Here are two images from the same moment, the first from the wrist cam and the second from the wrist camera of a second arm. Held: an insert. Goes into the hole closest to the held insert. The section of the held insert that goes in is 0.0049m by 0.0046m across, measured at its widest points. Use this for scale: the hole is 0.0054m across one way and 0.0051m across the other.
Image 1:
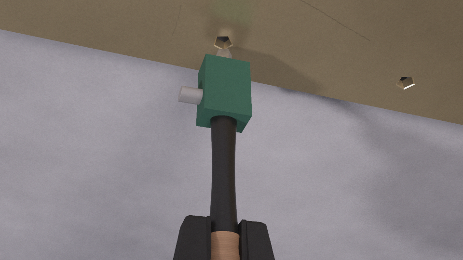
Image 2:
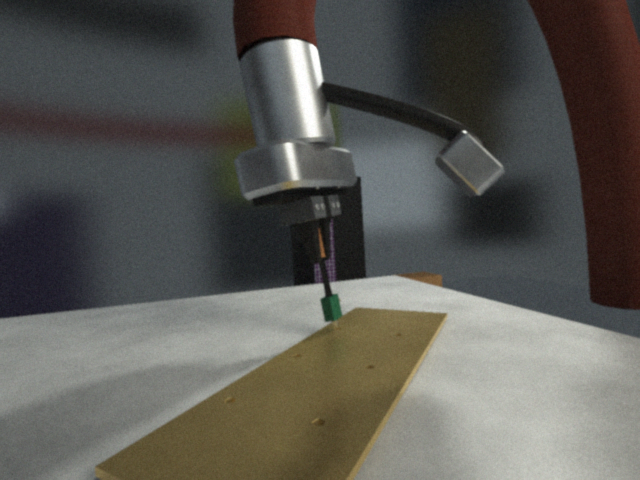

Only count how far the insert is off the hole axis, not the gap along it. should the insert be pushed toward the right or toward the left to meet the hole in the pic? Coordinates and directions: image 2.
toward the right
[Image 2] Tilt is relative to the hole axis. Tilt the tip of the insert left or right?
Left
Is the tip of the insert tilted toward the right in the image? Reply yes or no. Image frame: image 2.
yes
